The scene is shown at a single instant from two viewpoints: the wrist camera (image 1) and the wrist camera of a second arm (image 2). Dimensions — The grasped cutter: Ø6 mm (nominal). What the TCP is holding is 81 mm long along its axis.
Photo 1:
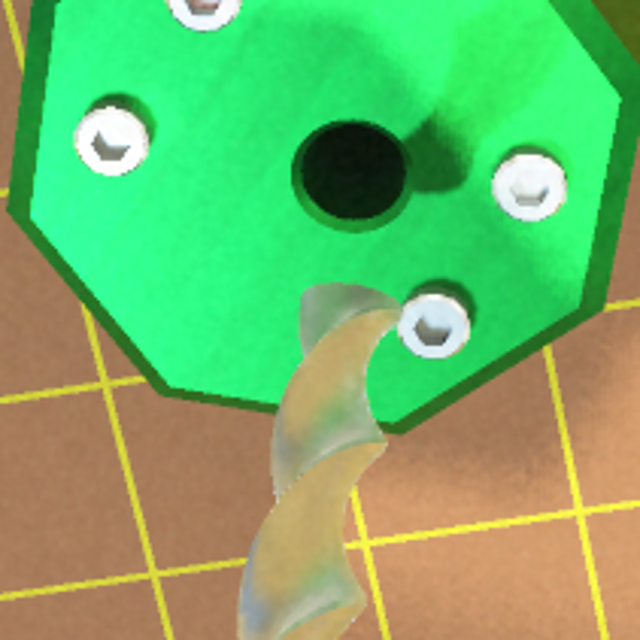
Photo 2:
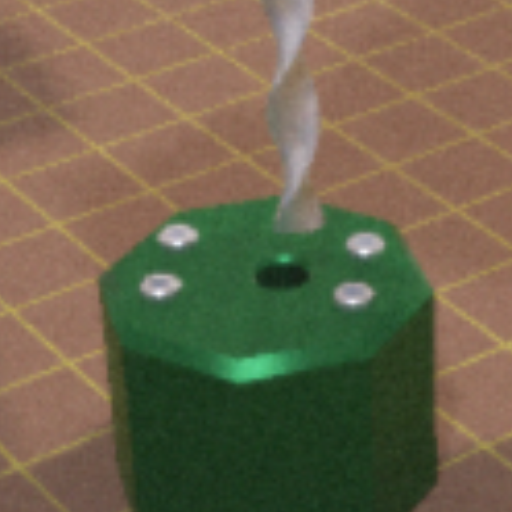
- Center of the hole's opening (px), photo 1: [352, 176]
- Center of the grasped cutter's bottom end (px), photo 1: [353, 305]
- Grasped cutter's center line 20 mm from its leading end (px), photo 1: [322, 483]
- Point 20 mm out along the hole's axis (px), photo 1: [325, 331]
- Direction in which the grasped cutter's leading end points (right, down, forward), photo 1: [0.04, -0.33, 0.94]
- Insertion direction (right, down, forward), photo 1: [0.04, -0.33, 0.94]
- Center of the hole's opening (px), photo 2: [282, 273]
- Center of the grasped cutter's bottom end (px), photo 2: [298, 226]
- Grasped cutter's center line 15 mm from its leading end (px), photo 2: [292, 107]
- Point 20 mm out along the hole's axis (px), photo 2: [274, 119]
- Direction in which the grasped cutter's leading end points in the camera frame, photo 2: [0.01, 0.84, 0.54]
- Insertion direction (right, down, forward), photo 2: [0.00, 0.84, 0.54]
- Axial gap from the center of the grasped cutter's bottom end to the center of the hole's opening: 0.83 cm
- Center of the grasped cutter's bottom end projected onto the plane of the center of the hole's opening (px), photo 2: [301, 289]
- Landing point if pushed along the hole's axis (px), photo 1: [363, 242]
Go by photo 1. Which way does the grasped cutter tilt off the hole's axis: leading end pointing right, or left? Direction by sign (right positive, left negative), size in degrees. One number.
0
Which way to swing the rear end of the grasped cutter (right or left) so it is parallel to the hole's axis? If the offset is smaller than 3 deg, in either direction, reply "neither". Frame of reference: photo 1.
neither
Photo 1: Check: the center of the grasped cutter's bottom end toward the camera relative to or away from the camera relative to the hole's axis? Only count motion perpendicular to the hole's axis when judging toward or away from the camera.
Away
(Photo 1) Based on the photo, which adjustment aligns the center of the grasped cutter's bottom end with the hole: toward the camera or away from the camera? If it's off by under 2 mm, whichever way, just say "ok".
Toward
